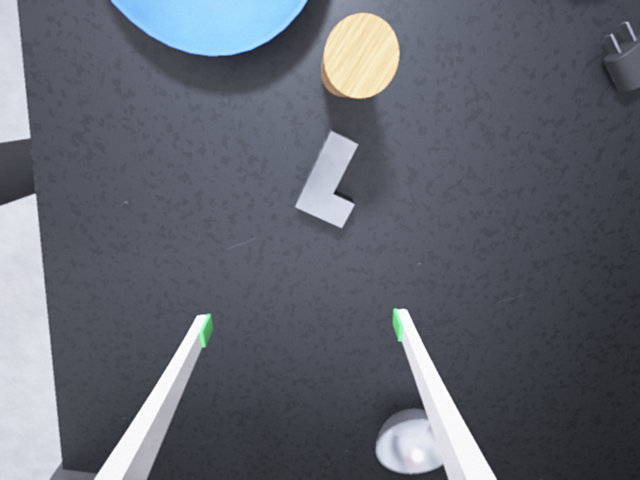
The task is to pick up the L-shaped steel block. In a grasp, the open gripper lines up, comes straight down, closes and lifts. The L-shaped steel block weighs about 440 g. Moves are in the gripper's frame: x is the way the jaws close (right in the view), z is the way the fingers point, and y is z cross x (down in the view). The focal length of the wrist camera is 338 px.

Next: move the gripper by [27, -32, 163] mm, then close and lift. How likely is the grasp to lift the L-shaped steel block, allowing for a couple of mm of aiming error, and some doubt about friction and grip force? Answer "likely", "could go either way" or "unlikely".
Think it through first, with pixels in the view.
Open fingertips: [282, 187] and [386, 184]
Their height above the table: 7 mm
Way in: clear.
The fingers overlap it by 16 mm from their tips.
Width at the pads: 32 mm
Once gripped, the pads press on it about 15° from head-on.
Weight: about 440 g
Center of mass: [327, 182], 8 mm horizontally from the middle of where it's gripped
The pads can hold that.
Answer: likely
